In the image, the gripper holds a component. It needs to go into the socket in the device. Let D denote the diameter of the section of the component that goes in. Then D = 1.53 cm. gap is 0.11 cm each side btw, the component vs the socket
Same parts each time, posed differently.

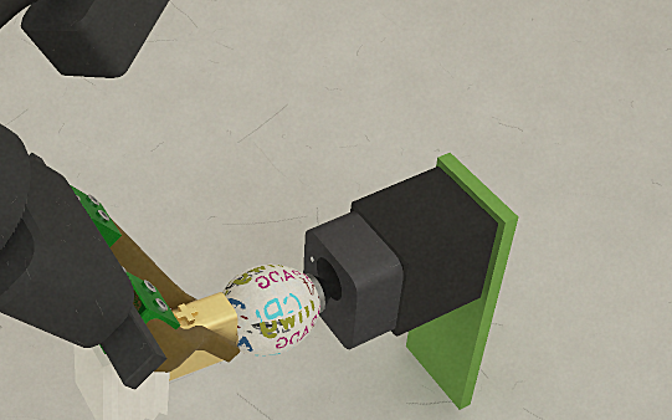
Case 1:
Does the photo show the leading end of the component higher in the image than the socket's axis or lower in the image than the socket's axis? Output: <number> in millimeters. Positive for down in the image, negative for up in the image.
3

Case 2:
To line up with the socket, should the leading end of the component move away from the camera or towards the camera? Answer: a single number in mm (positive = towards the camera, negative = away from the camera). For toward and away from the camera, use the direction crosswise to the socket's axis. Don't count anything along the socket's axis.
2

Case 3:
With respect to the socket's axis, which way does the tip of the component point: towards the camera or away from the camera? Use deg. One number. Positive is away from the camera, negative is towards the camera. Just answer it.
5

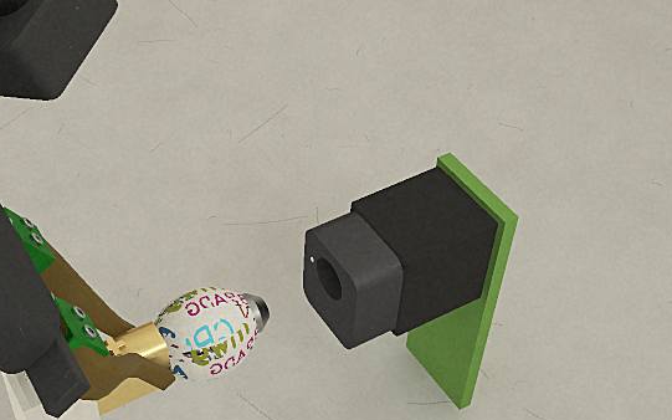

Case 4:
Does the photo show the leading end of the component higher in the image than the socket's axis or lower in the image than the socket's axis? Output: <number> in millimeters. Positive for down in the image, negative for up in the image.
0

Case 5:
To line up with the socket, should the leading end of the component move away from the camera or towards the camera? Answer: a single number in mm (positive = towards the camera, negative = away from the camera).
0

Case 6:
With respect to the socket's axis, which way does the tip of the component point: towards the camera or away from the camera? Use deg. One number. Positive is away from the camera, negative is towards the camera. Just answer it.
0

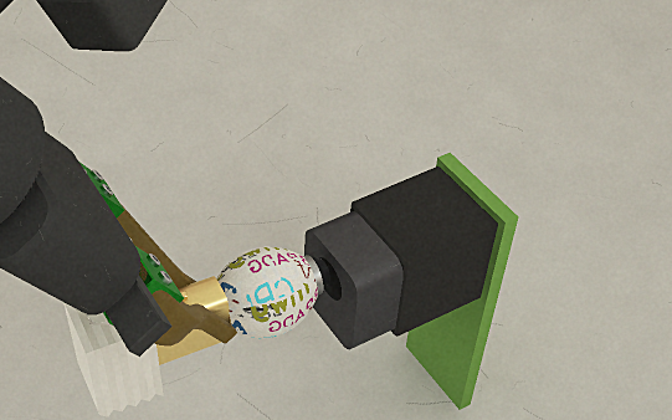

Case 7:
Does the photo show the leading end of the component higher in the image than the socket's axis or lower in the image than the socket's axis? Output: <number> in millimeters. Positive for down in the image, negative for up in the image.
-3

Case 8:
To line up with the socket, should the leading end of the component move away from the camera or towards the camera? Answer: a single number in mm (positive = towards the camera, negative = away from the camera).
-2

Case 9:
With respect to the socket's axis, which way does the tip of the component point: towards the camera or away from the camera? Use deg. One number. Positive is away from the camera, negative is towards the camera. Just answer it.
-4

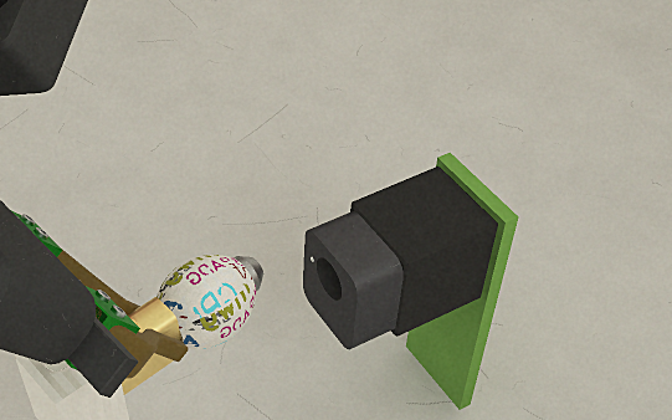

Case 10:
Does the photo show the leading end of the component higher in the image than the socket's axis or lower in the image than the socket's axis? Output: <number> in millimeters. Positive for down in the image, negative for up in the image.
-15

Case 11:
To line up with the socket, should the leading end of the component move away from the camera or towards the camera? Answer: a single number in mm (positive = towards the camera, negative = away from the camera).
9

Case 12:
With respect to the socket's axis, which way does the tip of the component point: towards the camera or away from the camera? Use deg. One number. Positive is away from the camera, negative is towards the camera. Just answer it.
5

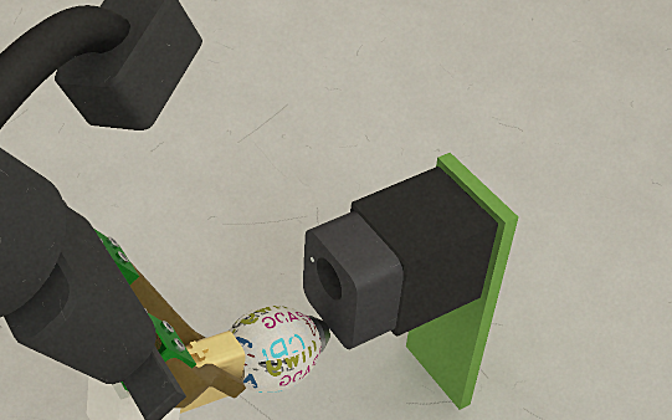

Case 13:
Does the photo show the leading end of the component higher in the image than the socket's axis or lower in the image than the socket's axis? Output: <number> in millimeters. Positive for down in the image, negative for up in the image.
17

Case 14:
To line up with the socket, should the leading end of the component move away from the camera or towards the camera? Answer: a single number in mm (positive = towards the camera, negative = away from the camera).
25

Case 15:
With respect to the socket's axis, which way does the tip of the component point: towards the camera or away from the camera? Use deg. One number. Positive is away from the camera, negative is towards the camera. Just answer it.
9

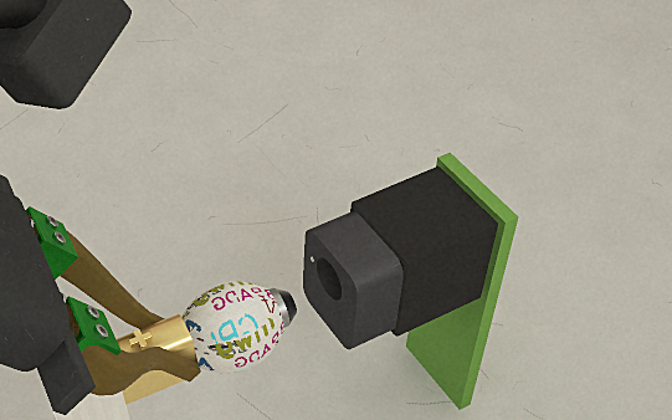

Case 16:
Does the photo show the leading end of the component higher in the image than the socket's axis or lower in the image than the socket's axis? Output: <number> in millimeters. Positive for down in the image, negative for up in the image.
2

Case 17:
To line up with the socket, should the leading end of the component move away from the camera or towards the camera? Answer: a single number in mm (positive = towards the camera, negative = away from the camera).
4

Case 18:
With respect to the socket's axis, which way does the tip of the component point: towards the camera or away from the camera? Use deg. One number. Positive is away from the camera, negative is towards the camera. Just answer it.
-5

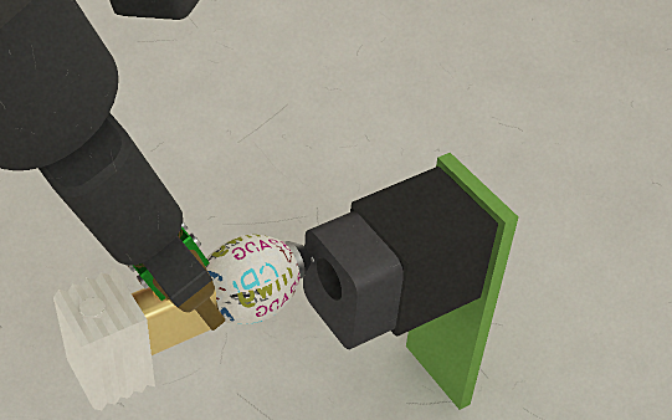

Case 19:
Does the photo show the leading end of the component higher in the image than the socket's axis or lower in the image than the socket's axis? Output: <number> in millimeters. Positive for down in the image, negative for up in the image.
-12

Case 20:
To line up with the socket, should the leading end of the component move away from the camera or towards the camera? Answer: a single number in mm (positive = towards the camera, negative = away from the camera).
7

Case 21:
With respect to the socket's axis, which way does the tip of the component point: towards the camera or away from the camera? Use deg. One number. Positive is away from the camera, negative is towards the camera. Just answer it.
0

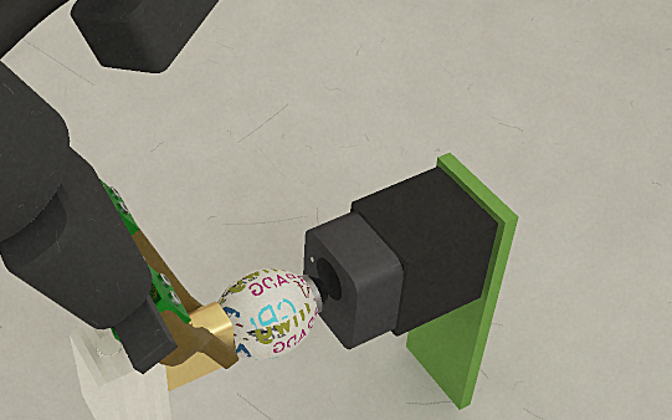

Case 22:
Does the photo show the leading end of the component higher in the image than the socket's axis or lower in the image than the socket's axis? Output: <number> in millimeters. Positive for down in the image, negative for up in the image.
2

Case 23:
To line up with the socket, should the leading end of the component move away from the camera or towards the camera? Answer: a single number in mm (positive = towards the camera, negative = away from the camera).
5

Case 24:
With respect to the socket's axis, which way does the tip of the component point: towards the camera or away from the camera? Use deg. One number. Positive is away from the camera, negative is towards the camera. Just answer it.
0
